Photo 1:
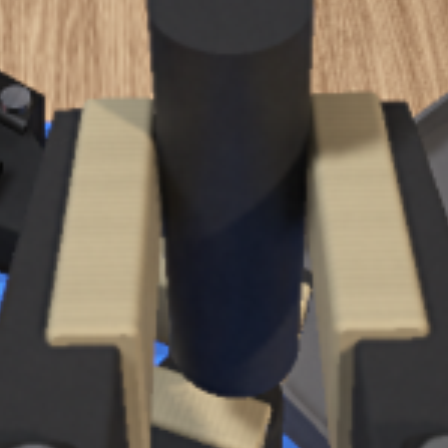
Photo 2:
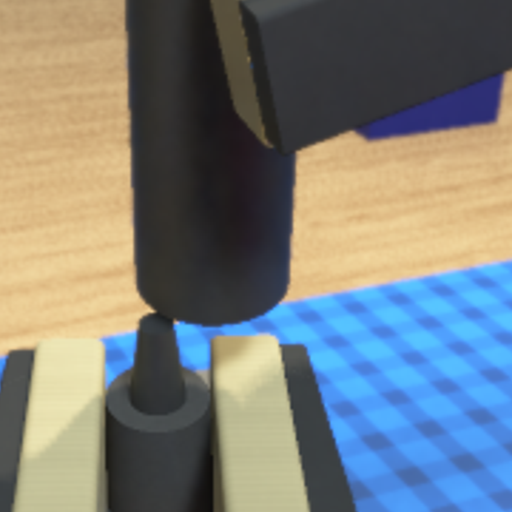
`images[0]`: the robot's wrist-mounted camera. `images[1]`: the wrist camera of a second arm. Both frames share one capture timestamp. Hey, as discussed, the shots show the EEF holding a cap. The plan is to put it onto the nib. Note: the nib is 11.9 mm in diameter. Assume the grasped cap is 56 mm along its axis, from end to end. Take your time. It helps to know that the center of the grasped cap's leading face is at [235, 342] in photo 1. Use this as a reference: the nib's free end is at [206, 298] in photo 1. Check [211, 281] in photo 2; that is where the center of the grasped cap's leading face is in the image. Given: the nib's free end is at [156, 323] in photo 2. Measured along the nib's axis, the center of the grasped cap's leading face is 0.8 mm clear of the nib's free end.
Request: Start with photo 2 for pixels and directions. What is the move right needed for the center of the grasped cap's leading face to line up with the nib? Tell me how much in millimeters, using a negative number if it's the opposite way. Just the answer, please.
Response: -5.5
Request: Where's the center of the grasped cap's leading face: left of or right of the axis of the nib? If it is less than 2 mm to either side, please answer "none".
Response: right
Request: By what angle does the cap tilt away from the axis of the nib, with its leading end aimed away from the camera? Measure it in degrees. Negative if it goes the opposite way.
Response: 0
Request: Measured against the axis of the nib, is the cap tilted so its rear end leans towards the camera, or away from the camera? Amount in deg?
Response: 0°
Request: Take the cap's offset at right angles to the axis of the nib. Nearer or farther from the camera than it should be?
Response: farther
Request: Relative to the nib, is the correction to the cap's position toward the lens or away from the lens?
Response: Toward the lens
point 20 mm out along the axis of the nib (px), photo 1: [201, 194]
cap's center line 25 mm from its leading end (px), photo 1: [233, 210]
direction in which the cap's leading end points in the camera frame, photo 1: [0.02, 0.74, 0.67]
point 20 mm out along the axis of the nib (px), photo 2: [152, 144]
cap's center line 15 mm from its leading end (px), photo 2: [213, 151]
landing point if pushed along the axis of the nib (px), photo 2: [211, 287]
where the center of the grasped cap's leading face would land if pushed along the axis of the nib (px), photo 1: [235, 346]
